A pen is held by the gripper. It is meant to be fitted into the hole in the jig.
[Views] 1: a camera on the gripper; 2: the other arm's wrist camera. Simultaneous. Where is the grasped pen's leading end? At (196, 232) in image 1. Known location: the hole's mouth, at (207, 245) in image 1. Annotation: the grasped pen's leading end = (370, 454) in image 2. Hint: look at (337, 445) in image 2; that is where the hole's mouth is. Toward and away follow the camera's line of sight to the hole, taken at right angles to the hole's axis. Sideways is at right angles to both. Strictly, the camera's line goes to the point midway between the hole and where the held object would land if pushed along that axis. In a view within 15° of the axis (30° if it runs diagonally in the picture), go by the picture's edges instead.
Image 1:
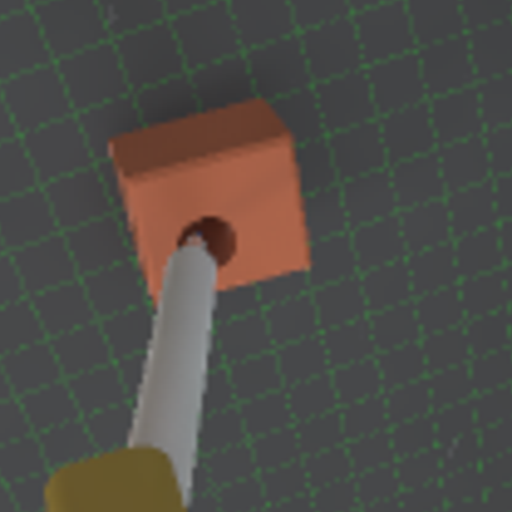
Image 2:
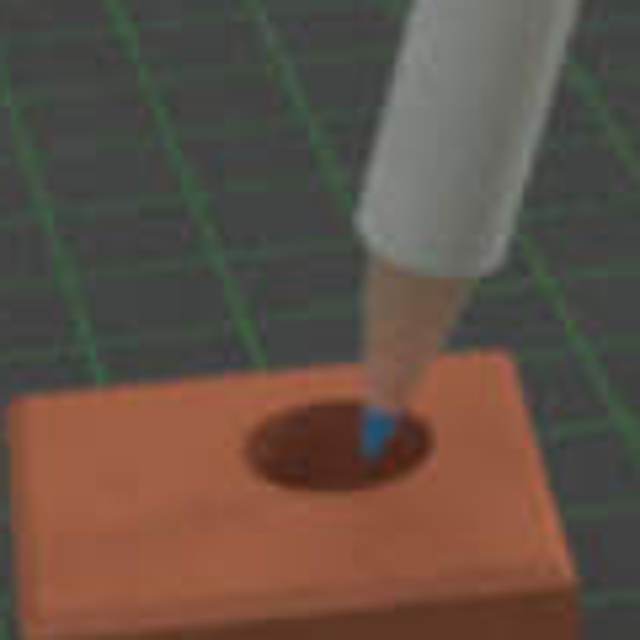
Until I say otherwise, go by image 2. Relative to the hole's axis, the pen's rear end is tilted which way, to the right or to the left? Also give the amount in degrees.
Right, 16°

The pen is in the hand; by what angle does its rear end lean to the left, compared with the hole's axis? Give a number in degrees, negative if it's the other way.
-16
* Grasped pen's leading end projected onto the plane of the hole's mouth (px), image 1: (195, 229)
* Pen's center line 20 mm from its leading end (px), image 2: (435, 218)
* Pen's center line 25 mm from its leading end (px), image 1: (189, 283)
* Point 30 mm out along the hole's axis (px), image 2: (310, 53)

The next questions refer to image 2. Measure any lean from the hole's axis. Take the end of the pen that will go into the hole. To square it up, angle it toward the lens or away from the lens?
Toward the lens

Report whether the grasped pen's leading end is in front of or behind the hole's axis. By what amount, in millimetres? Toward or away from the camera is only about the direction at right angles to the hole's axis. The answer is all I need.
In front, 4.4 mm

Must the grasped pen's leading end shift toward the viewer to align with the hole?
No
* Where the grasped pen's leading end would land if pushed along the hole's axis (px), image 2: (371, 473)
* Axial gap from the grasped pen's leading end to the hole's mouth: 1.5 mm
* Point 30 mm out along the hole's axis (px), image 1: (243, 319)

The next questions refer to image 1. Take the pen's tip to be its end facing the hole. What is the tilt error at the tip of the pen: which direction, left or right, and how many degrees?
Right, 13°
